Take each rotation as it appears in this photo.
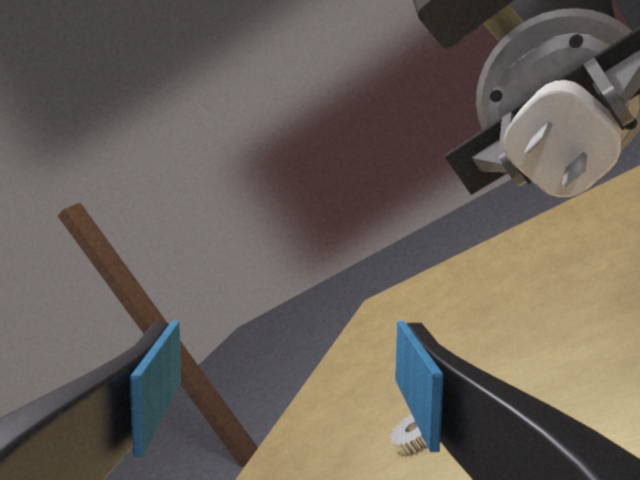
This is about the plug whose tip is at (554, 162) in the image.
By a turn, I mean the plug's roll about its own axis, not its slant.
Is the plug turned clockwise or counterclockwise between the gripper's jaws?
counterclockwise
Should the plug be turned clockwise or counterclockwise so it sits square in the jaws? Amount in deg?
14 degrees clockwise
